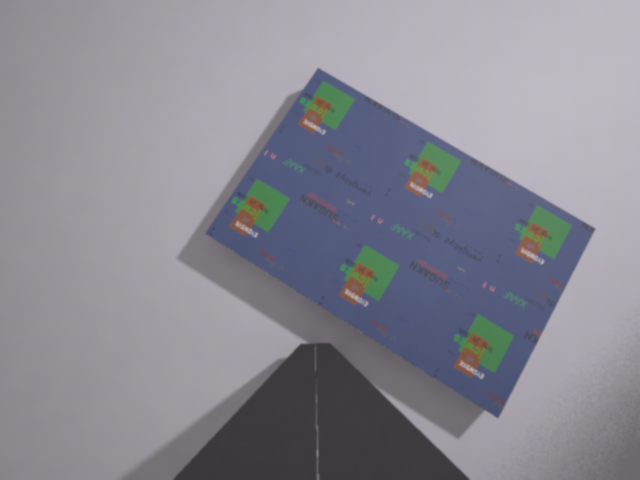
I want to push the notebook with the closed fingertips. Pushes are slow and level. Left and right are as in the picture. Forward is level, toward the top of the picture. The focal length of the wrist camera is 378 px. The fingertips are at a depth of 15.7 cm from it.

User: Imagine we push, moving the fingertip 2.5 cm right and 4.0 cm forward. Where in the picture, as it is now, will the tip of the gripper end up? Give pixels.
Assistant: (374, 266)

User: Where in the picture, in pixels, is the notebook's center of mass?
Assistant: (398, 233)

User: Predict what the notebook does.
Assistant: It slides along with almost no turn.
